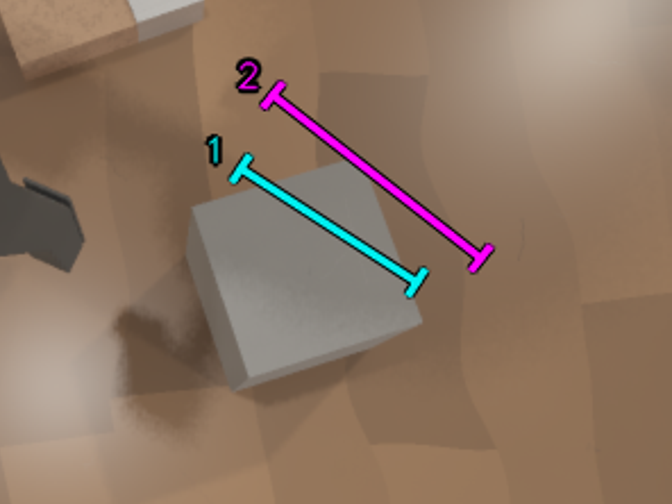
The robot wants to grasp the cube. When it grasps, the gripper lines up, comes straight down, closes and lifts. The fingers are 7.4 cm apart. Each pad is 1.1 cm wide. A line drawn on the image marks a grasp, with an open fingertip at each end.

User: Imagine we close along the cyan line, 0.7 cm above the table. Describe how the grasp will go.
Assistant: It slips out as the fingers close.
